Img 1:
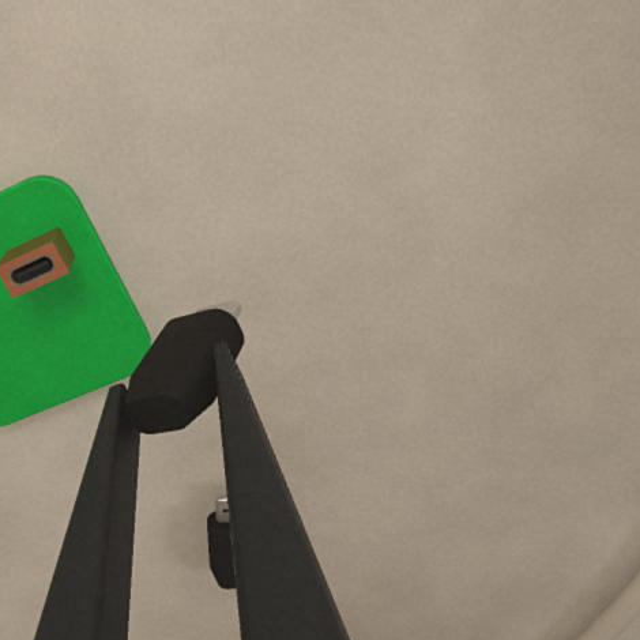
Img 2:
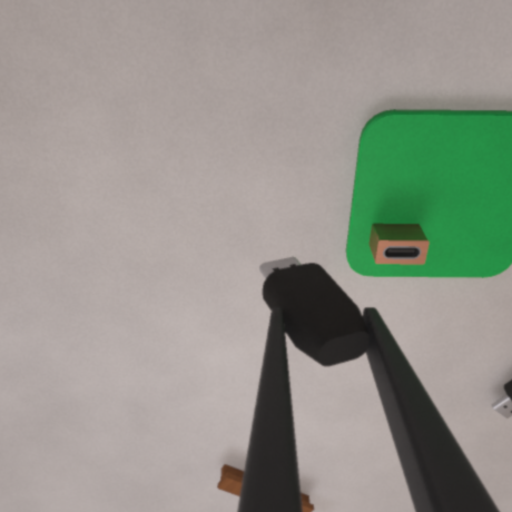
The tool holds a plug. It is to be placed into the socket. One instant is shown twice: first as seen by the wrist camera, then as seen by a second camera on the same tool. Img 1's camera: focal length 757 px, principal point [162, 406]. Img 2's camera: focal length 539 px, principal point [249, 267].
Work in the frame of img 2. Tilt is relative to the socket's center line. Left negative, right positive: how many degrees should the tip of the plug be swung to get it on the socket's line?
20°
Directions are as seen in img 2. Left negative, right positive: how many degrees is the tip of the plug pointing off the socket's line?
-20°
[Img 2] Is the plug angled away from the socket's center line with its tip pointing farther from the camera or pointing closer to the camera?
Closer
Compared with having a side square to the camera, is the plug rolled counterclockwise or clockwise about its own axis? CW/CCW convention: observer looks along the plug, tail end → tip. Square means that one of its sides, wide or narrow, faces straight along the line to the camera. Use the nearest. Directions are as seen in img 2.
Clockwise
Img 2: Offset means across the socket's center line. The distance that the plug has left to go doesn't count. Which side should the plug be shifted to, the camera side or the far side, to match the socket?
The far side, 21.8 mm.
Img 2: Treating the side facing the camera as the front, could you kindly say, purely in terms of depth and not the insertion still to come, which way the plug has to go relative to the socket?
Toward the back
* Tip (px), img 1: [218, 310]
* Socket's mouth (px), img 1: [32, 270]
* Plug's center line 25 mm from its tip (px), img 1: [162, 405]
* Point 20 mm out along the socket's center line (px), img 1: [10, 313]
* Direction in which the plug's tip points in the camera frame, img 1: [0.36, -0.60, 0.71]
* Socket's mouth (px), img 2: [401, 252]
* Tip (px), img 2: [277, 264]
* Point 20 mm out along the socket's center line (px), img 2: [423, 299]
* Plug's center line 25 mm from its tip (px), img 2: [338, 341]
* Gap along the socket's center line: 24.8 mm
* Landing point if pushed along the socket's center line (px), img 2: [273, 208]
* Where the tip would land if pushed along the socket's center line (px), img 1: [214, 256]
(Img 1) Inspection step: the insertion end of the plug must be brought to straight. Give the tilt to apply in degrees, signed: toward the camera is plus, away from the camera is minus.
-13°
